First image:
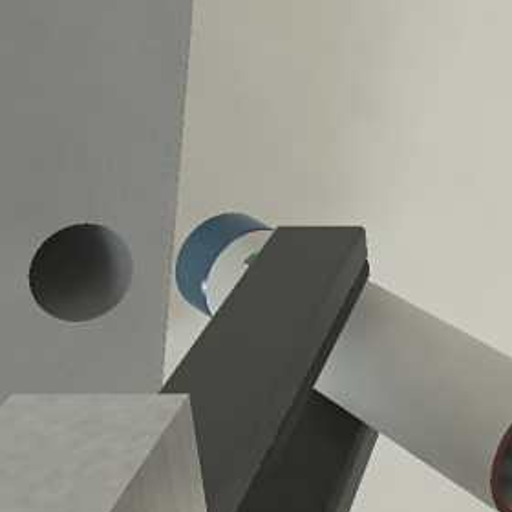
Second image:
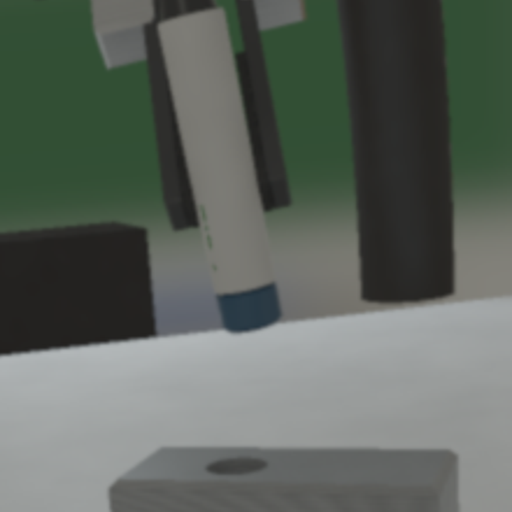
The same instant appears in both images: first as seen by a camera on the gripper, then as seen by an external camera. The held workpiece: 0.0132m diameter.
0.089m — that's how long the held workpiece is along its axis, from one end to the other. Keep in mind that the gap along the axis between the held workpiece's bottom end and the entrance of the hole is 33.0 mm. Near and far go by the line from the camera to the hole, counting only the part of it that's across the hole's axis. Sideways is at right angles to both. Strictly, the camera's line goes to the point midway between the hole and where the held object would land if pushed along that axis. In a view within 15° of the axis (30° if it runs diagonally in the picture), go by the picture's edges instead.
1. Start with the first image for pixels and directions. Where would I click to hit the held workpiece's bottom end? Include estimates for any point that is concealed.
(221, 260)
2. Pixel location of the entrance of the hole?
(82, 272)
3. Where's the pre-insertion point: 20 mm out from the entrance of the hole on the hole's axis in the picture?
(133, 302)
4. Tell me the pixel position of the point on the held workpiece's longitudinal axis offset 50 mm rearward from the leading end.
(462, 406)
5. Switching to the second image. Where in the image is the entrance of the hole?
(236, 466)
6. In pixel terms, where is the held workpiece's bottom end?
(253, 326)
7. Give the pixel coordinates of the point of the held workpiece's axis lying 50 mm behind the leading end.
(204, 84)
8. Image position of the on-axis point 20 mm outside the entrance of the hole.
(230, 380)
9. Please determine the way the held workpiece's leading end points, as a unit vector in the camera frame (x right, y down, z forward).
[0.22, 0.93, 0.31]
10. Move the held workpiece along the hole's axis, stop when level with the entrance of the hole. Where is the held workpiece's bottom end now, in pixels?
(263, 473)
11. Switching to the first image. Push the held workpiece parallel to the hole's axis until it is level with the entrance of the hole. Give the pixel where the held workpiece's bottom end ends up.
(127, 217)
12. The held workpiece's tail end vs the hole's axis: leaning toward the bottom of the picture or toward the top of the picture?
down
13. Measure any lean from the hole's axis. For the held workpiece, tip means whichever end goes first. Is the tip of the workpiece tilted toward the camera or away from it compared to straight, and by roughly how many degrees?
Toward the camera, 7°
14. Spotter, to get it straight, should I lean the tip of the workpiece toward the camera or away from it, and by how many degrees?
Away from the camera, 7°
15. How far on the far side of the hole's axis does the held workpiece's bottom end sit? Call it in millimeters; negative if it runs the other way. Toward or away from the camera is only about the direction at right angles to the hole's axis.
1.2
